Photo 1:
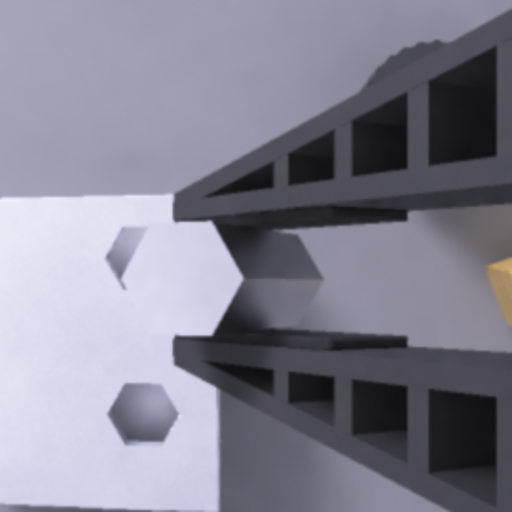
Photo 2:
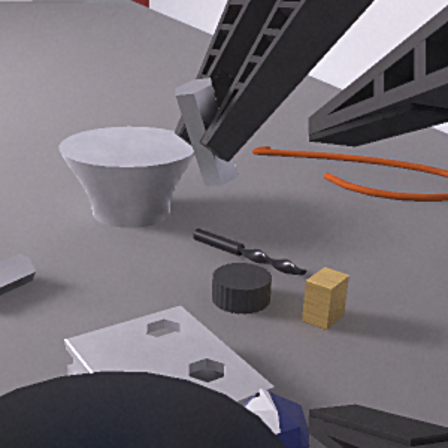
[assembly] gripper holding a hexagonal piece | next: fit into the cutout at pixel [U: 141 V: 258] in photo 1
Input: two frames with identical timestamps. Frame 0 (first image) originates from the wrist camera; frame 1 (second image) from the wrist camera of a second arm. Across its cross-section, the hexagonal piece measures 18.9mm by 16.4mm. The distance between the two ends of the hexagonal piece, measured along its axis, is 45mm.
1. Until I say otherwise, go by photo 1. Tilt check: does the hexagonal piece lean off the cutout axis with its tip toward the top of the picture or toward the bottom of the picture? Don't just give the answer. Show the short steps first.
Tip at (272, 279)
30 mm back along its center line: (216, 279)
If it were straight, that would be at (277, 291)
The difference has a component of 11.0 px toward the top of the picture
At about 6.38 px/mm, that's 11.0 / 6.38 = 1.7 mm
Its tail end leans asin(1.7 / 30) = 3° that way, so its tip points toward the bottom of the picture
So: down
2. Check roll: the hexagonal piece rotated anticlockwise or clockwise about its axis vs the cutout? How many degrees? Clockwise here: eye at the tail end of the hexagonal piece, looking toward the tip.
0°
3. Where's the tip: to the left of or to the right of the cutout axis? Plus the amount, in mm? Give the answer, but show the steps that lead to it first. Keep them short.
Tip at (272, 279), cutout at (141, 258)
Gap along the axis ≈ 75.8 mm
Pushed straight in, it lands at (264, 262)
Its miss has a component of 123.2 px to the right
Scale that way ≈ 3.91 px/mm
Offset = 123.2 / 3.91 = 31.5 mm
So: 31.5 mm right
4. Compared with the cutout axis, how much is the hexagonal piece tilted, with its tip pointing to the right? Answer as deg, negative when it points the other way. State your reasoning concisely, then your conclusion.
Tip at (272, 279)
30 mm back along its center line: (216, 279)
If it were straight, that would be at (277, 291)
The difference has a component of 61.2 px to the left
At about 6.53 px/mm, that's 61.2 / 6.53 = 9.4 mm
Its tail end leans asin(9.4 / 30) = 18° that way, so its tip points to the right
So: +18
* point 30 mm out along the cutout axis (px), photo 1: (128, 263)
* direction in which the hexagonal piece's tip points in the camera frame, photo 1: [0.49, 0.00, 0.87]
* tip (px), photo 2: (221, 176)
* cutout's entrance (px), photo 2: (163, 328)
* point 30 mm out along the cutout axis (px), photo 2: (162, 276)
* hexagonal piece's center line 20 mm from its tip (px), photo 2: (209, 138)
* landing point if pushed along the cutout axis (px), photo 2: (217, 313)
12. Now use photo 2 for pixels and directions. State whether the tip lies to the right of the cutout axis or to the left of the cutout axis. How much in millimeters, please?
27.7 mm right
